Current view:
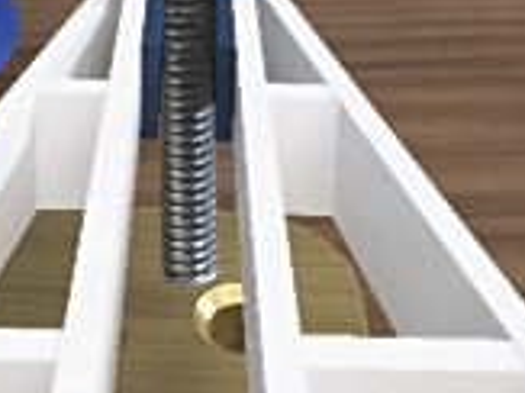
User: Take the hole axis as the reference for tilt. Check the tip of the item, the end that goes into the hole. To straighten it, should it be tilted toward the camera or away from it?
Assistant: Away from it
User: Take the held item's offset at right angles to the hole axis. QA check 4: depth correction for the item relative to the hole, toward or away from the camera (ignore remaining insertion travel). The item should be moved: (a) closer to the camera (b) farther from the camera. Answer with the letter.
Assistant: b
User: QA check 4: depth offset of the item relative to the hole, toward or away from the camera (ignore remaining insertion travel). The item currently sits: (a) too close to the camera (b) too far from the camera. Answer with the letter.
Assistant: a
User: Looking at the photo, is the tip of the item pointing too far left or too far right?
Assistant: It's pointing too far right.
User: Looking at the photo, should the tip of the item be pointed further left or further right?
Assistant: It should be pointed further left.
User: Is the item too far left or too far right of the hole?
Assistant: left
